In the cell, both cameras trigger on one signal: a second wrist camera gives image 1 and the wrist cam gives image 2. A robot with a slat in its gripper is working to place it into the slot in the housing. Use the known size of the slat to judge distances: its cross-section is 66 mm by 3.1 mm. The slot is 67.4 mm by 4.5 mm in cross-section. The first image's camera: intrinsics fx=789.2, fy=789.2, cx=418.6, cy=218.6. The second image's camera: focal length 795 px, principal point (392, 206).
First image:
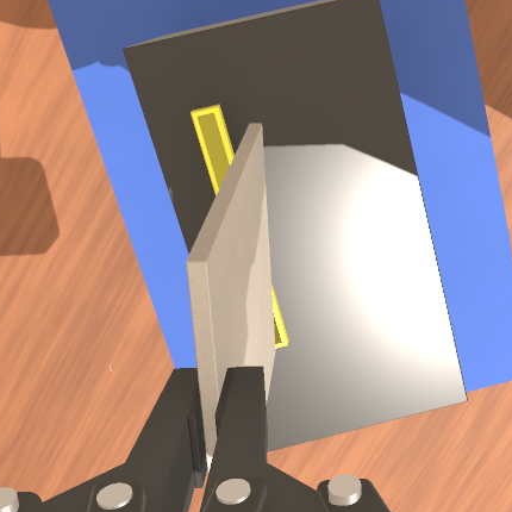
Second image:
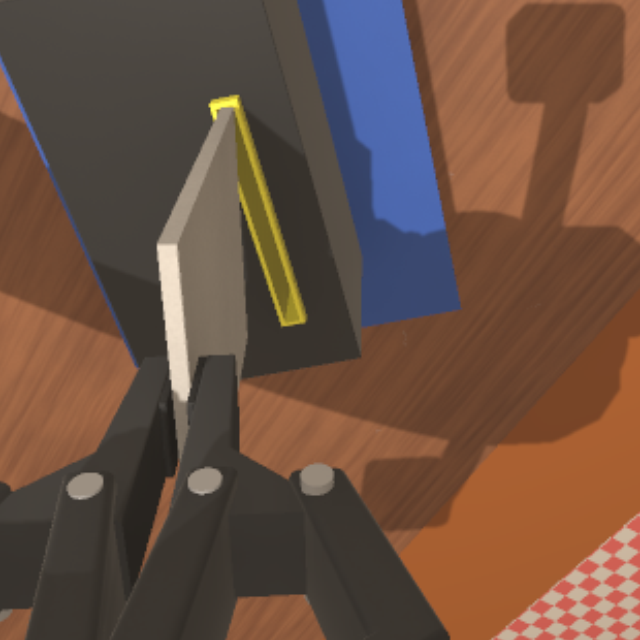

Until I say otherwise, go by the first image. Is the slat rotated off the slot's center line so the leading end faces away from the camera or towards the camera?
Towards
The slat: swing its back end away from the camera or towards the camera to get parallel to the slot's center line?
Towards
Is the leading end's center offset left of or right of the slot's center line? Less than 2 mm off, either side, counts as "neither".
Right
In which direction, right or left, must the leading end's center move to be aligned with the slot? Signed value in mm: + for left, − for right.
6.2
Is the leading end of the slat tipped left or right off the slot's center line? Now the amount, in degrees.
Right, 1°
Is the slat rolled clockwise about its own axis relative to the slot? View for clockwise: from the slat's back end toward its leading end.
Yes
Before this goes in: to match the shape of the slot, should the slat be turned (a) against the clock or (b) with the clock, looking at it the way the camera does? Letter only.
a
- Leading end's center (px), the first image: (263, 243)
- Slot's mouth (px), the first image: (241, 234)
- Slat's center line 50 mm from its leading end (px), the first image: (238, 340)
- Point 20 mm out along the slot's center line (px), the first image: (234, 259)
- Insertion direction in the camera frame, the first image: [-0.12, -0.28, 0.95]
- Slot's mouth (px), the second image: (260, 222)
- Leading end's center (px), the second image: (235, 228)
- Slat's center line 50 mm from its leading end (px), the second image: (209, 325)
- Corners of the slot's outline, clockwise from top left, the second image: (215, 109), (233, 105), (300, 320), (284, 323)
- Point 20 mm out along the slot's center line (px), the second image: (251, 261)
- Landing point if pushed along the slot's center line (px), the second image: (237, 219)
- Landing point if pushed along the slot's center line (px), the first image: (264, 237)
